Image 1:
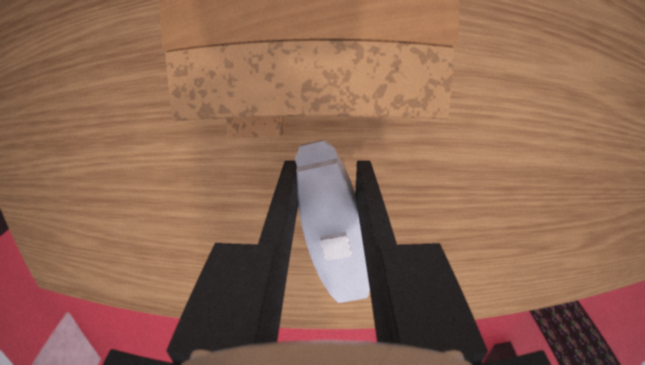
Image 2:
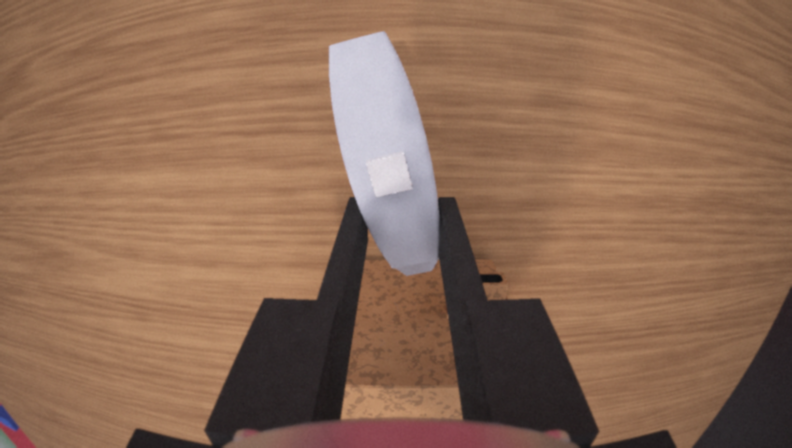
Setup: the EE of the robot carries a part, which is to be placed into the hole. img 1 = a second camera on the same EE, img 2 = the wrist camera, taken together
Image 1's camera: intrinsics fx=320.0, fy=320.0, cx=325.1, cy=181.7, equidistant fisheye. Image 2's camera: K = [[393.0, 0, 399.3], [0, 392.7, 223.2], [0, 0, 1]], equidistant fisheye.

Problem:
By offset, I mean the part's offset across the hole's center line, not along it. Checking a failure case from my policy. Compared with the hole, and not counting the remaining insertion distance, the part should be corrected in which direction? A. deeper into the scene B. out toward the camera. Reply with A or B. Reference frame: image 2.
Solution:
A

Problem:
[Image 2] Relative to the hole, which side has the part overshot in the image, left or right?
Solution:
Left

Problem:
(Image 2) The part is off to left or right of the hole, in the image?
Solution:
Left

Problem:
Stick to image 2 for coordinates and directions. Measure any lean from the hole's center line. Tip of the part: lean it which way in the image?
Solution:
Left

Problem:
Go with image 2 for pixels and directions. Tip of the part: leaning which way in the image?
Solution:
Right

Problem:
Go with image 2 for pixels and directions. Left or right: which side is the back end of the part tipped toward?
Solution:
Left
